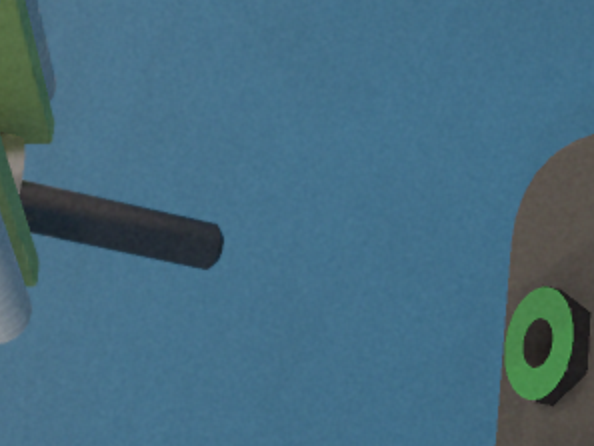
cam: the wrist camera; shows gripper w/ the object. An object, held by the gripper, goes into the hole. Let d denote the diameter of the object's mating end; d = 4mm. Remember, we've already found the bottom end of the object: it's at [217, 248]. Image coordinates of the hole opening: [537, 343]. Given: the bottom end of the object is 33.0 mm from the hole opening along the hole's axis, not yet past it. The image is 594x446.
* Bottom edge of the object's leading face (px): [213, 264]
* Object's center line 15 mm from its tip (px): [42, 209]
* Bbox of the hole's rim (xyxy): [523, 318, 553, 367]
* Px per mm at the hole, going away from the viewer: 6.3
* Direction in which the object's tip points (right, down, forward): [0.91, 0.22, 0.35]
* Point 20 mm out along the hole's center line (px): [347, 302]
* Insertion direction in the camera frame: [0.91, 0.23, 0.35]
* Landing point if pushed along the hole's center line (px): [544, 320]
